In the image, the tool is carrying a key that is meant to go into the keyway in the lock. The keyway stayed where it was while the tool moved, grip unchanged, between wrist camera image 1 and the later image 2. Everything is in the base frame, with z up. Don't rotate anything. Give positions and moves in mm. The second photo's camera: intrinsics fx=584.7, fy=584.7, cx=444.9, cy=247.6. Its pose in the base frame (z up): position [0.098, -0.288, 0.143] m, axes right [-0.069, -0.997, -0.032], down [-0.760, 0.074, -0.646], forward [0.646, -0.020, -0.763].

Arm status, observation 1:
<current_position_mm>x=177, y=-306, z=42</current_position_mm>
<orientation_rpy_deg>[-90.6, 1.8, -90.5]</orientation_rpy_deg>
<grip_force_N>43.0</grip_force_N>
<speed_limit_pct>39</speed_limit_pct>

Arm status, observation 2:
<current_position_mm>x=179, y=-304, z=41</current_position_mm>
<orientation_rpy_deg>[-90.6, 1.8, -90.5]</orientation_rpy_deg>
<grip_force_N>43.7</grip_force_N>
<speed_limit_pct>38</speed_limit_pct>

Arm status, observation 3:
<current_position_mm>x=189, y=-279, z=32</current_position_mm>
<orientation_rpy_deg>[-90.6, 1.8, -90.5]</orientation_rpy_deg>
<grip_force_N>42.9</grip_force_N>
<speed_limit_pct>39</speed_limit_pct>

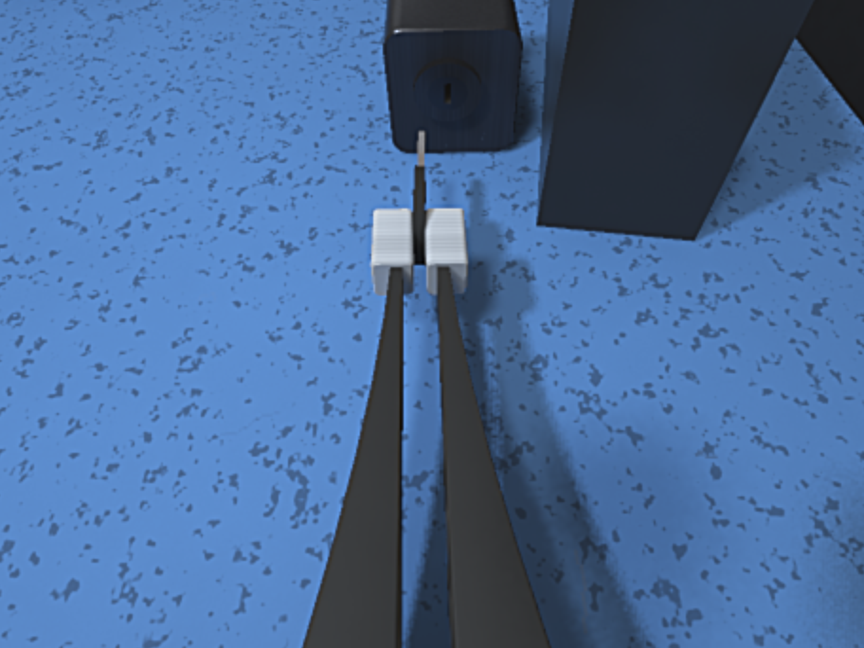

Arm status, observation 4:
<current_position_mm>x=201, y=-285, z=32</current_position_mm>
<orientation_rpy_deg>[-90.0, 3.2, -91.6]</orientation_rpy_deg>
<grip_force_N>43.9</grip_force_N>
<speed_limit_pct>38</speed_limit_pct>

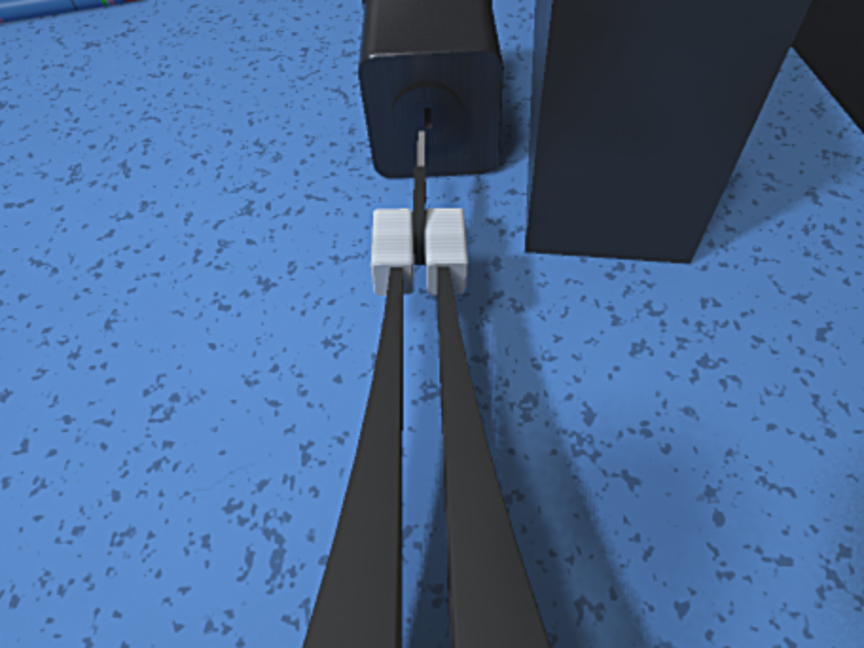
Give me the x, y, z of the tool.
x=201, y=-285, z=32
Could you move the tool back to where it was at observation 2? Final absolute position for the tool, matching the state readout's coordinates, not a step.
x=179, y=-304, z=41
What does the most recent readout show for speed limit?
38%
